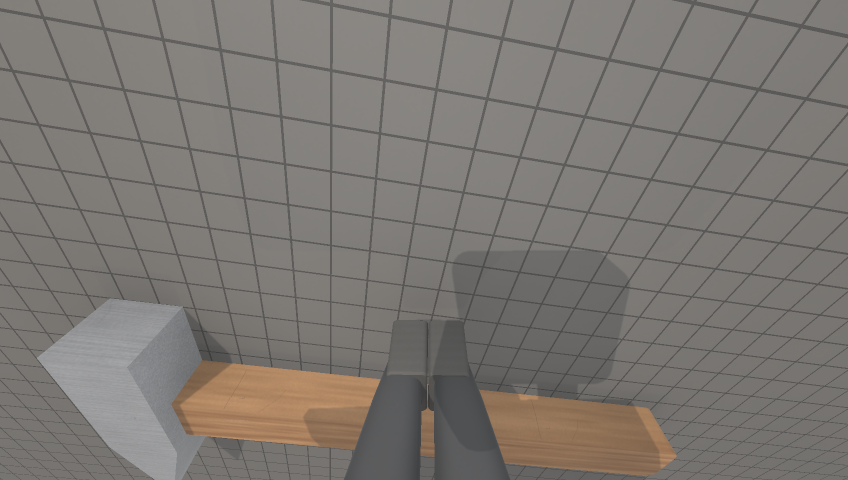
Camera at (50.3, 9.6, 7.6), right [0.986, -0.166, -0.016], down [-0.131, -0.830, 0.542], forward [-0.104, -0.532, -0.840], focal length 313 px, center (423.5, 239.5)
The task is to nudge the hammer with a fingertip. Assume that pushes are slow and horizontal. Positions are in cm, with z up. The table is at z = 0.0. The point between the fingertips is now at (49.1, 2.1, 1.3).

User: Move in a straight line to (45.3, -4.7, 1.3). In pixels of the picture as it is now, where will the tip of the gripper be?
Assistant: (366, 452)

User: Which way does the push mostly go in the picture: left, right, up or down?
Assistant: down

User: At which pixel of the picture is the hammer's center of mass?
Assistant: (191, 399)

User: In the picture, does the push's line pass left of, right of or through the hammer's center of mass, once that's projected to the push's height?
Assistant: Right of it

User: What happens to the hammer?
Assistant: It slides, and turns clockwise by about 30° (seen from above).
